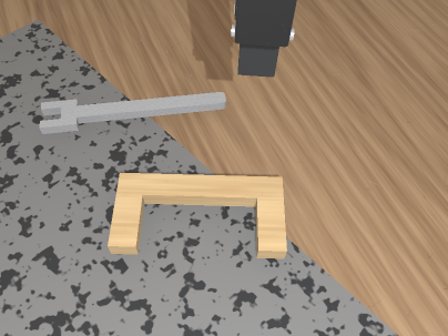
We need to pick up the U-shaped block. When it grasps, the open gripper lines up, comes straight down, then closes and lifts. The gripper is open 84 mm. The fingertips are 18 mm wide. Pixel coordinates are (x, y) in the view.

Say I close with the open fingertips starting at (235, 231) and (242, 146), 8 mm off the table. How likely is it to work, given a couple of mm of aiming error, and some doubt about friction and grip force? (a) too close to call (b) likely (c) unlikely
b
